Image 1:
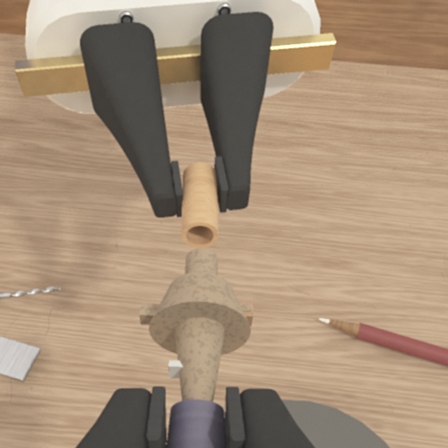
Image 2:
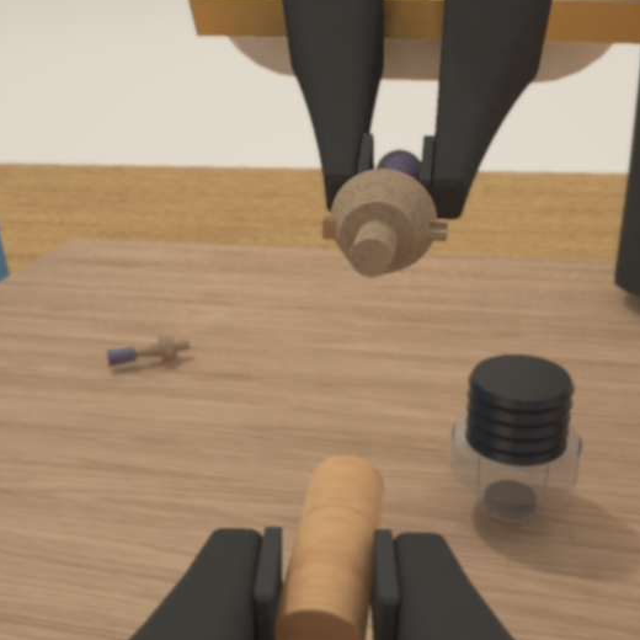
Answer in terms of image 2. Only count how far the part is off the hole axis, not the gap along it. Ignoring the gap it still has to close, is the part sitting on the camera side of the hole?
Yes

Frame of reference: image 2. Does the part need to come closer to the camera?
No.

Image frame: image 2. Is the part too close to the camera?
Yes.

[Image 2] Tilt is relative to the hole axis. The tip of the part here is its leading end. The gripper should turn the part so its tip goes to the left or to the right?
So the tip goes to the right.
